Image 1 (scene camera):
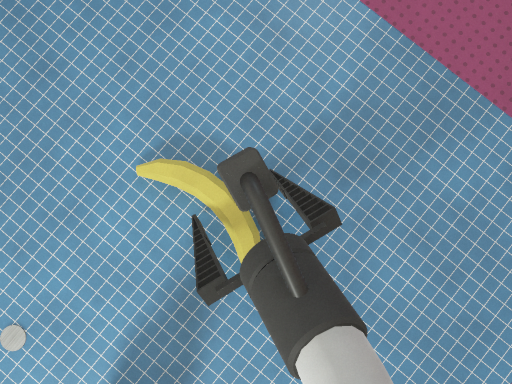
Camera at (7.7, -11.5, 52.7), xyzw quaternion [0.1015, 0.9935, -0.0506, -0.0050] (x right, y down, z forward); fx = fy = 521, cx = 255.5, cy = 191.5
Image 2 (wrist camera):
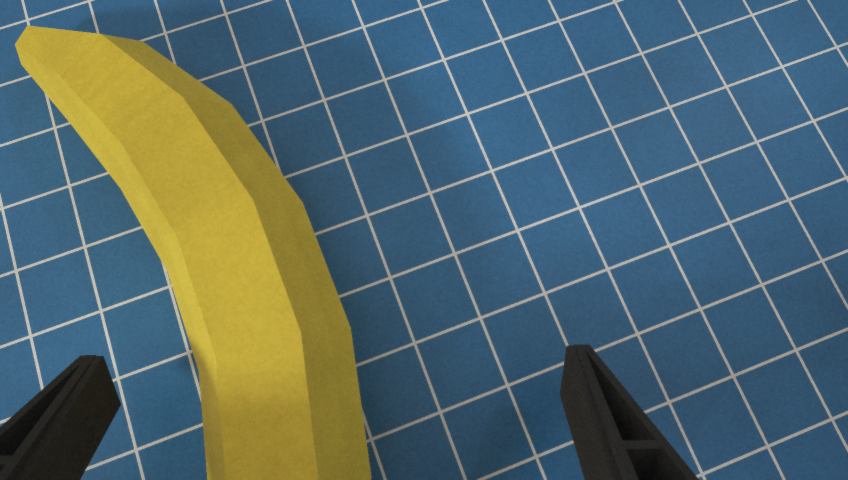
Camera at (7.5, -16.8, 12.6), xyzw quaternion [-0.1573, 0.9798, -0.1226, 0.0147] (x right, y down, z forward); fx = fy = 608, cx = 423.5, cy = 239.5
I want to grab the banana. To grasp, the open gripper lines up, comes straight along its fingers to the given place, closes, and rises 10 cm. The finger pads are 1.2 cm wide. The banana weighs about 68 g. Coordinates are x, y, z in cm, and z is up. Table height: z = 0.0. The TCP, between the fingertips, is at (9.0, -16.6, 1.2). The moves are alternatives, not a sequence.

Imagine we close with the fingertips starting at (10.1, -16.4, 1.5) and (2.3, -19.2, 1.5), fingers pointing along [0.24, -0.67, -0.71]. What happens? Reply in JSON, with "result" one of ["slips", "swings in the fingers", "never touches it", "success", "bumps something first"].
{"result": "bumps something first"}

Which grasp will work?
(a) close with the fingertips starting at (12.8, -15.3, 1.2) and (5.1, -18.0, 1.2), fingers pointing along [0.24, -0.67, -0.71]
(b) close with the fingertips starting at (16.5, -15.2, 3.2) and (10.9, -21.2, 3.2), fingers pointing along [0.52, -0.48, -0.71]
(a)

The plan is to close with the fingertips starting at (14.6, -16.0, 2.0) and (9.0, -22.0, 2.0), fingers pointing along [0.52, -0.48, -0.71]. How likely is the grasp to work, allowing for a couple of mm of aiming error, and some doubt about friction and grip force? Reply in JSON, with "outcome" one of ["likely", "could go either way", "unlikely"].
{"outcome": "could go either way"}
